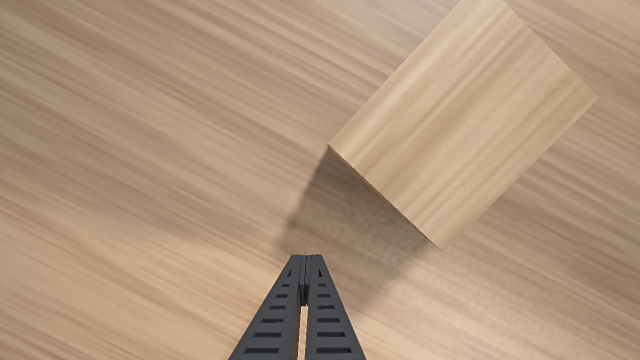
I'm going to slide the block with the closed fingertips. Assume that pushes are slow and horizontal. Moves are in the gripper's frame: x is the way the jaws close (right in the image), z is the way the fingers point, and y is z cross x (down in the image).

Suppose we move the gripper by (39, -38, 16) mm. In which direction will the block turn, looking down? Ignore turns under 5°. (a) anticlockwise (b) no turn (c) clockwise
b
